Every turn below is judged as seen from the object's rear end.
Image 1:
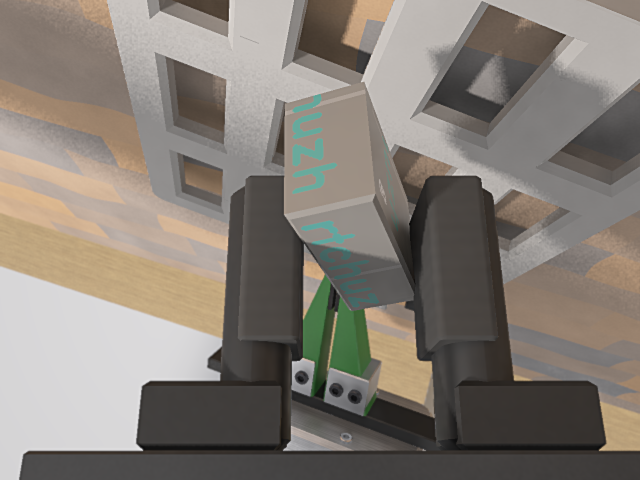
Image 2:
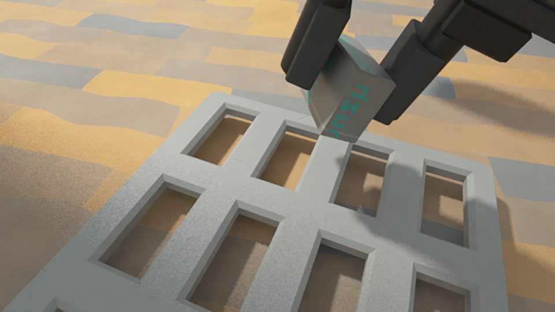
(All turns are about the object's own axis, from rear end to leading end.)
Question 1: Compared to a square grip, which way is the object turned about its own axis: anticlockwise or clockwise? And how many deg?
19° anticlockwise
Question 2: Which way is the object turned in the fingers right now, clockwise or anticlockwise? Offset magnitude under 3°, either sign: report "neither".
Anticlockwise
